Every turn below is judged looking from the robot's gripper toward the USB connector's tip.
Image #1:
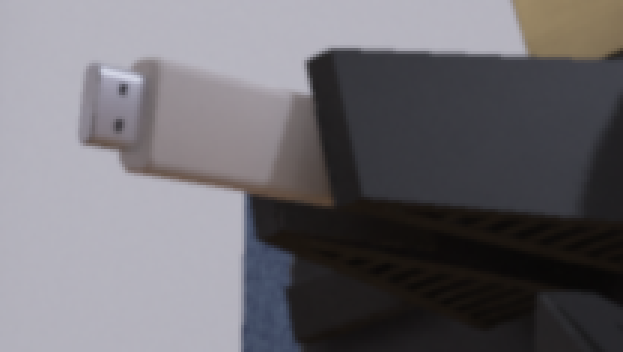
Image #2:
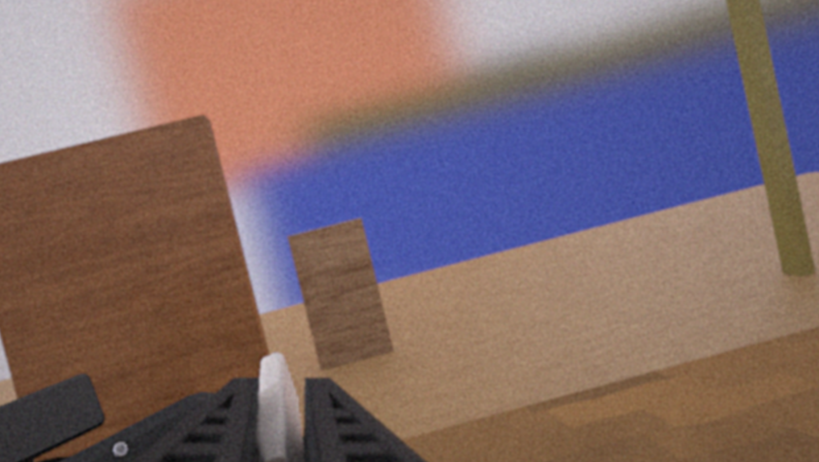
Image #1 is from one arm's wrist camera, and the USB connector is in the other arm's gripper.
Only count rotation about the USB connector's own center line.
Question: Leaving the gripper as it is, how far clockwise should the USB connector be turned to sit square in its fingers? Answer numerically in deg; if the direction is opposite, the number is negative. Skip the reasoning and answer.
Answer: +19
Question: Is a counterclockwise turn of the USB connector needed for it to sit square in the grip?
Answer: No
